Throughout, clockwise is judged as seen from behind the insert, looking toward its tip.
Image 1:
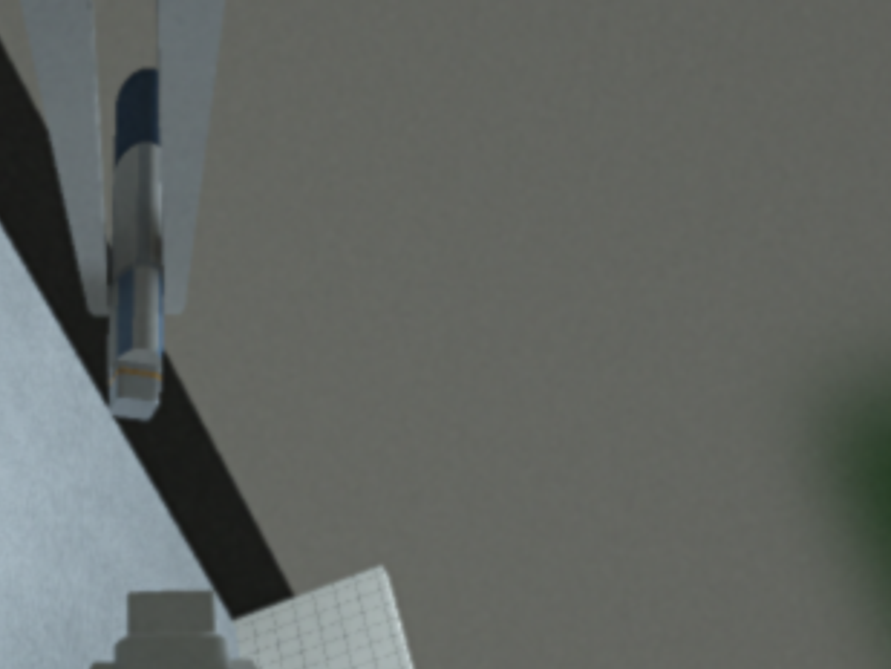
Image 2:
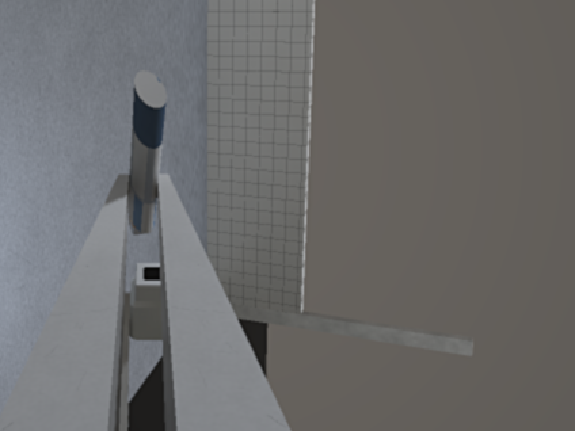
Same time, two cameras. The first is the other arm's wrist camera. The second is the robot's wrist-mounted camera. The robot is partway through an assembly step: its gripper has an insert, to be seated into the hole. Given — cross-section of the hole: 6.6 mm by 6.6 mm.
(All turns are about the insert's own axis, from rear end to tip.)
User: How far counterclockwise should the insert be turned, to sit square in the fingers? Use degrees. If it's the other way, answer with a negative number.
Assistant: -14.9

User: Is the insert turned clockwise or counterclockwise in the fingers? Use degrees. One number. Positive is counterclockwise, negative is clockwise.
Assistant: 14.9

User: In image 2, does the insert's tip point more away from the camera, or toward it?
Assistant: Away
